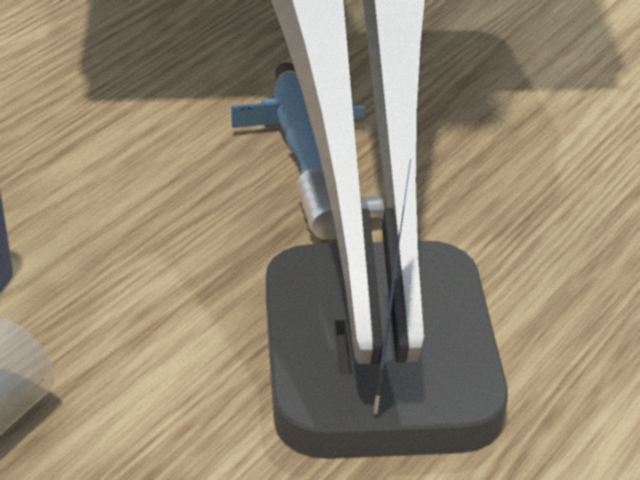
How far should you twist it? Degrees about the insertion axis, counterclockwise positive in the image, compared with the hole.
+11.8
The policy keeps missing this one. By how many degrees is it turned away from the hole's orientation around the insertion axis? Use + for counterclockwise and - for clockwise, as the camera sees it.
-11.8°
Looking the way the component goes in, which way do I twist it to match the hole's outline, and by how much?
Counterclockwise, 11.8°
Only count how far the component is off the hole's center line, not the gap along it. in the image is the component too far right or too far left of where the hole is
too far right
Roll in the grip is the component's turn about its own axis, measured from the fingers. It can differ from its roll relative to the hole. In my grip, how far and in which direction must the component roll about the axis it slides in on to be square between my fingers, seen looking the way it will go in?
11.7° counterclockwise
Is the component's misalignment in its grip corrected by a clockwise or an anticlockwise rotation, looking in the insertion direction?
Anticlockwise
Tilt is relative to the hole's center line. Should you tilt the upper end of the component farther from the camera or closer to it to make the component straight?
closer
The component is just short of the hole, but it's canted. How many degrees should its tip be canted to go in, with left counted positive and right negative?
-3.0°
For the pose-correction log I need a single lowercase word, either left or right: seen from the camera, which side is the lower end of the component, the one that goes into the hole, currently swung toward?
left
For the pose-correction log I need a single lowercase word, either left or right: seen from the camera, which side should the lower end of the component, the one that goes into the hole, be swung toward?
right
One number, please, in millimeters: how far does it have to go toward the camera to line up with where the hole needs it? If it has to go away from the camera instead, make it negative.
-11 mm
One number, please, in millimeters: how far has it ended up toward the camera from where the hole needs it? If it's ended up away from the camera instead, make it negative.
+11 mm
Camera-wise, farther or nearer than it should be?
Nearer
